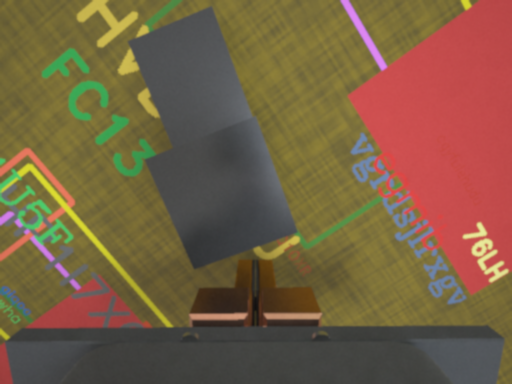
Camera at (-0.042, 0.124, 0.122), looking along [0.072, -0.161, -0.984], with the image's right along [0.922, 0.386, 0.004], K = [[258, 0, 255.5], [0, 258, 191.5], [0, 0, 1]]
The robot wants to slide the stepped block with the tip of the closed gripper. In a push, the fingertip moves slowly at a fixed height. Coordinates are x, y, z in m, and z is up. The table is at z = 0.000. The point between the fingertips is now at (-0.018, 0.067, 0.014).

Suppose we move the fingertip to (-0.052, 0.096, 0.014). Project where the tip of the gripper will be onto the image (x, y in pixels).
(208, 198)

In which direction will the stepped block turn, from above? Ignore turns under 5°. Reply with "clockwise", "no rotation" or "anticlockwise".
clockwise

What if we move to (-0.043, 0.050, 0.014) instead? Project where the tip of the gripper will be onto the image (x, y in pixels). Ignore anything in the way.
(190, 294)

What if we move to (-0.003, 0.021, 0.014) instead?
(246, 374)

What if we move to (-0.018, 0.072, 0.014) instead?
(259, 273)

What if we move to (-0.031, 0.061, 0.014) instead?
(223, 283)
